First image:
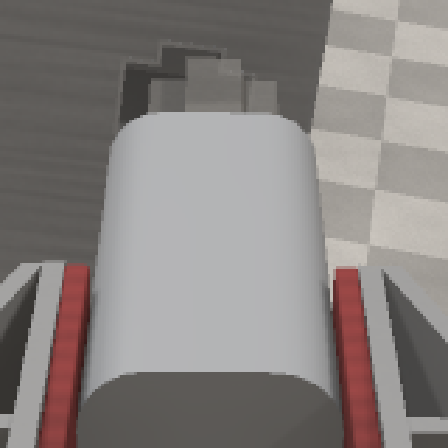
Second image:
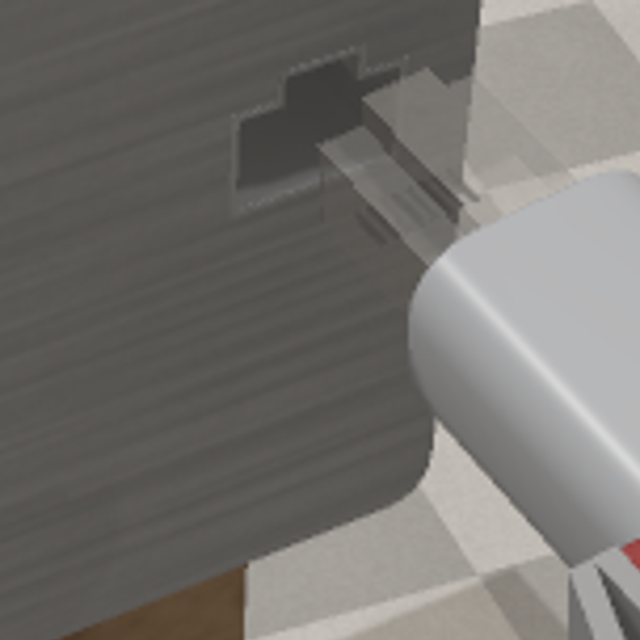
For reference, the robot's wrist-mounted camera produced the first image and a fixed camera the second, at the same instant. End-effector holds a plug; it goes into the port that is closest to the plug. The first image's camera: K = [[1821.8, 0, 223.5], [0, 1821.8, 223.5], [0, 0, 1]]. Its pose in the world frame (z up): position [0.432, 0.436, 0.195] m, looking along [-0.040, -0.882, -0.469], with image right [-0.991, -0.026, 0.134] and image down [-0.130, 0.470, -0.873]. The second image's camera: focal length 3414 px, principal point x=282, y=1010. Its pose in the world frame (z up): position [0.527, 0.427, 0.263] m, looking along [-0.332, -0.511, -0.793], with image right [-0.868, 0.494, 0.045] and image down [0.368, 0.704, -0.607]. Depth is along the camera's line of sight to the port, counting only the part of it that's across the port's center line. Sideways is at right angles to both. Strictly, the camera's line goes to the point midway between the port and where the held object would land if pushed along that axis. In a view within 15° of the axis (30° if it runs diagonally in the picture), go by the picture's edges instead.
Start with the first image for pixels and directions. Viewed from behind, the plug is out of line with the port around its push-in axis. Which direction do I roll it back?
Clockwise
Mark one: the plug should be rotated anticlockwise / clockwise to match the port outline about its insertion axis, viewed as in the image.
clockwise
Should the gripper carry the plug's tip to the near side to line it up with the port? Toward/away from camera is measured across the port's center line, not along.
No
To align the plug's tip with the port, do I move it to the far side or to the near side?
Far side
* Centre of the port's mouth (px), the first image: x=184, y=103
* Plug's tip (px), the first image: x=213, y=111
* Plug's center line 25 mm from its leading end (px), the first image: x=212, y=239
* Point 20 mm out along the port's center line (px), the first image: x=180, y=199
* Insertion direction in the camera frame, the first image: [0.00, -0.47, 0.88]
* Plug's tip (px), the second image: x=395, y=147
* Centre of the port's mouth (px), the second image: x=317, y=138
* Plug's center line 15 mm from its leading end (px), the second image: x=525, y=285
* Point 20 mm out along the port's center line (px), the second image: x=486, y=321
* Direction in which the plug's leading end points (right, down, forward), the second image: [-0.52, -0.69, 0.50]
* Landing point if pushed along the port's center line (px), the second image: x=352, y=102
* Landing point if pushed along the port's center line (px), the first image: x=213, y=88
